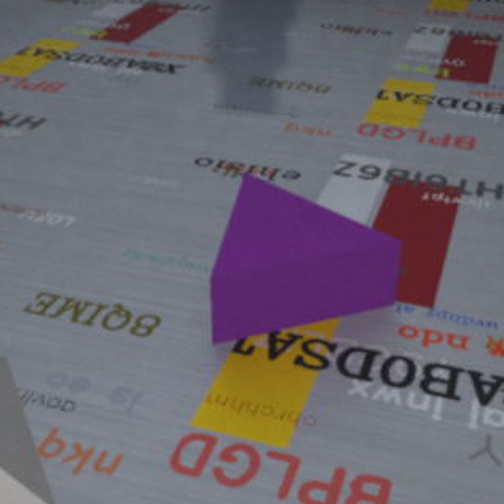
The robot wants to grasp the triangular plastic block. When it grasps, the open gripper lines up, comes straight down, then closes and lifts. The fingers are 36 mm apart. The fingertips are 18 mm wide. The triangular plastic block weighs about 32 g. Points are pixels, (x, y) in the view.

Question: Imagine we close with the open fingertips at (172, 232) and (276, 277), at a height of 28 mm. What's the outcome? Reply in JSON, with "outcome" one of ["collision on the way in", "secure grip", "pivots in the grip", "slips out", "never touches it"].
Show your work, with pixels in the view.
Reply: Way in: clear.
Between the pads: nothing. They close 5 mm short of it.
Answer: {"outcome": "never touches it"}
